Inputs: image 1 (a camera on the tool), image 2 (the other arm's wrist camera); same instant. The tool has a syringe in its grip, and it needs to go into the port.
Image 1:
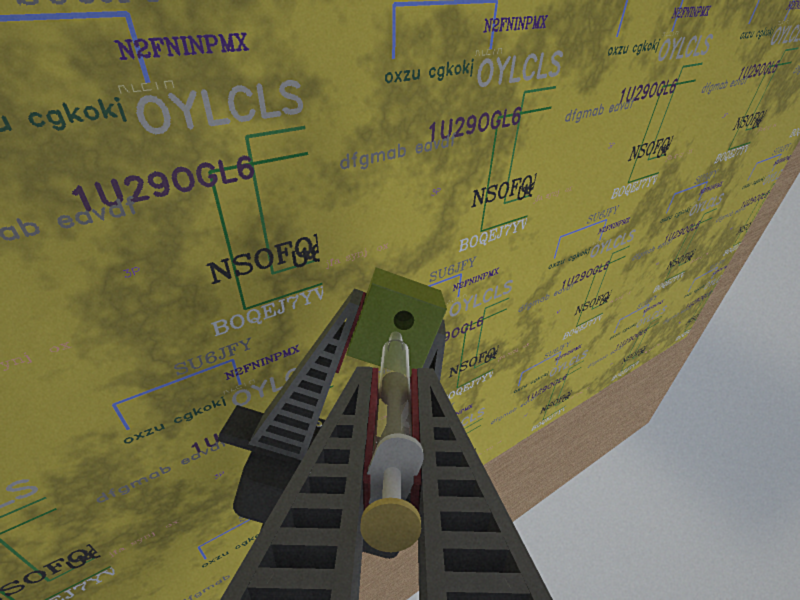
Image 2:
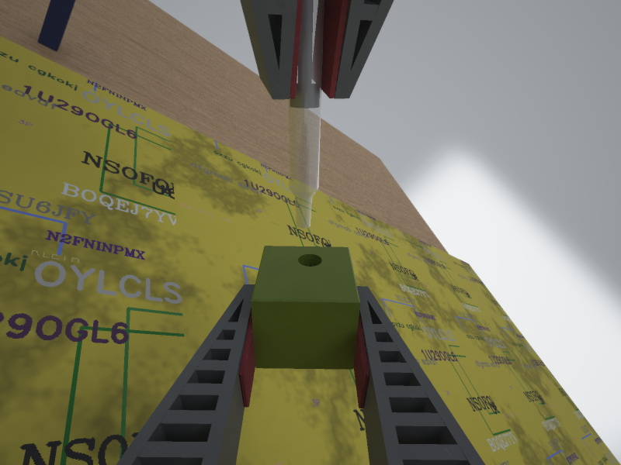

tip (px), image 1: (395, 337)
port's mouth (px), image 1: (403, 320)
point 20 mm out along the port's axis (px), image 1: (404, 338)
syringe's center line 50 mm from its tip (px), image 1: (394, 404)
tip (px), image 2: (303, 225)
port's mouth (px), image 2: (309, 260)
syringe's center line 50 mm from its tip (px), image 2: (305, 61)
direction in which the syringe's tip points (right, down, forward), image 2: [-0.02, 0.89, 0.45]
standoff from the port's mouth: 15.1 mm
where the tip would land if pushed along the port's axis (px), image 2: (302, 263)
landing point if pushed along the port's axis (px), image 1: (396, 323)
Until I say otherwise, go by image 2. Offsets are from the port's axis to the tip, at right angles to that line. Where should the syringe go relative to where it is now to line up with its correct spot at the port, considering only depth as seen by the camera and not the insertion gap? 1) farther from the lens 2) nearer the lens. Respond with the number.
1
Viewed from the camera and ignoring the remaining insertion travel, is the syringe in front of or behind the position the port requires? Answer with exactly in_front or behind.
in_front
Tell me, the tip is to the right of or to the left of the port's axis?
left
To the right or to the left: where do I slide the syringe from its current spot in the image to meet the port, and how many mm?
To the right, 2.6 mm
